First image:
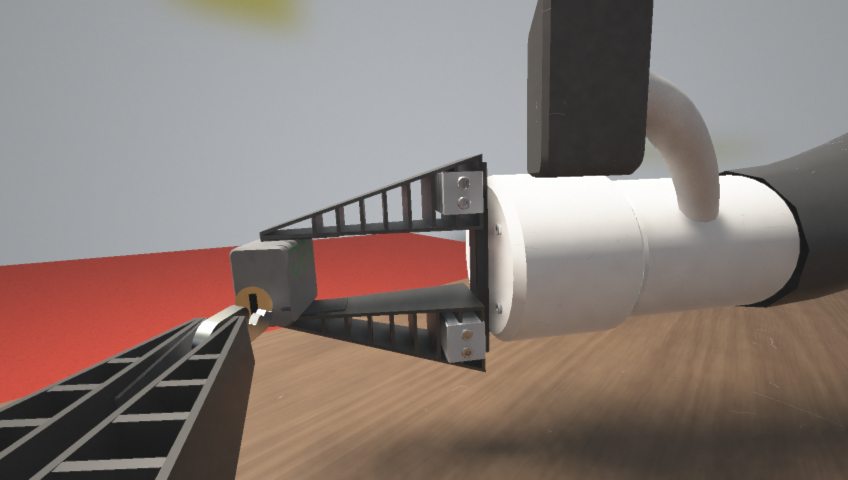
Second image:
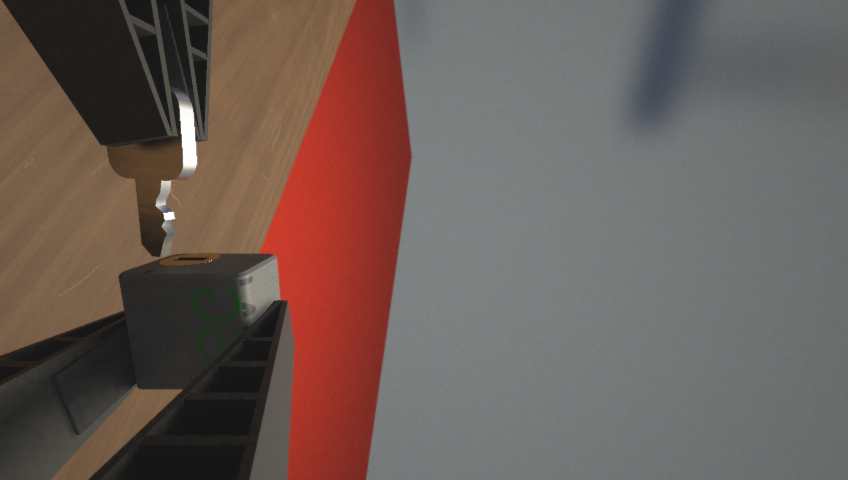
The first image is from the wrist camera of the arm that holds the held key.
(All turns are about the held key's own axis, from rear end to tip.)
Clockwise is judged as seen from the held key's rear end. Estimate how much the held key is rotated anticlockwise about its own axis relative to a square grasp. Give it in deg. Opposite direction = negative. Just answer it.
-11

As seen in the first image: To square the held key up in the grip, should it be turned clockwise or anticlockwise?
Anticlockwise

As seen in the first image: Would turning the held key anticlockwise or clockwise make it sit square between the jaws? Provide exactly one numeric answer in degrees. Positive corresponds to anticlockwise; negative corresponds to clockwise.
11

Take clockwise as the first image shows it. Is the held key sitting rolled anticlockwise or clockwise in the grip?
Clockwise

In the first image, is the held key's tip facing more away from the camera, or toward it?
Away
